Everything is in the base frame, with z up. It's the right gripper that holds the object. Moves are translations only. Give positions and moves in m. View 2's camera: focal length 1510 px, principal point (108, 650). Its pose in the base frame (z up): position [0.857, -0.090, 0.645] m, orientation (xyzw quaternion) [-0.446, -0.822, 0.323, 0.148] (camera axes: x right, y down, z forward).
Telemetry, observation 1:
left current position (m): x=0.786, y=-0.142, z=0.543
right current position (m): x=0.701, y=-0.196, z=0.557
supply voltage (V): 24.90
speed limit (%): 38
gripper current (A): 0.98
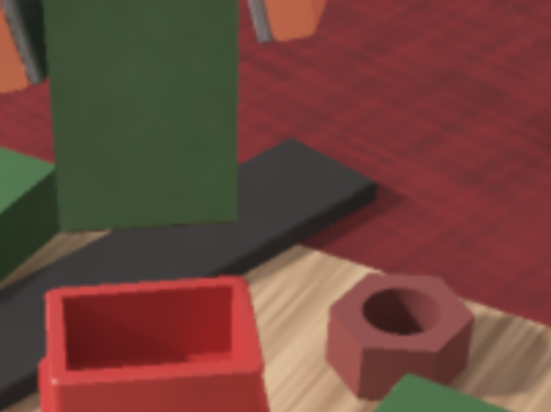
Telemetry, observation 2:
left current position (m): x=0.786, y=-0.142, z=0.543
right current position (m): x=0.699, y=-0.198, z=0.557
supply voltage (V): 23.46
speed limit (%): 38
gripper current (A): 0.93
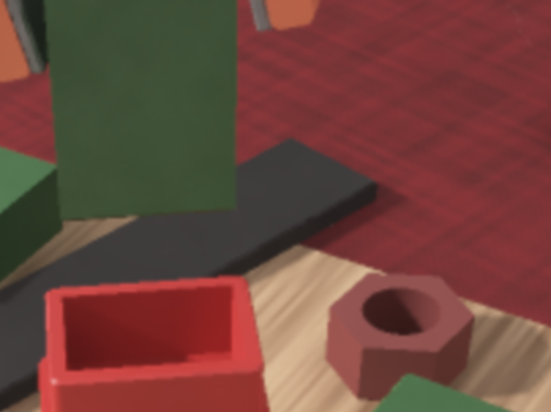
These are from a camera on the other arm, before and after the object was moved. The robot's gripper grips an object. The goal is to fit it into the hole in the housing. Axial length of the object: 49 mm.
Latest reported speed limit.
38%
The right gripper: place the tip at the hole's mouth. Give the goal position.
x=0.706, y=-0.192, z=0.540
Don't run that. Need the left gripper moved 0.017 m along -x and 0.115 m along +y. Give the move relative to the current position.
x=-0.017, y=0.115, z=0.000
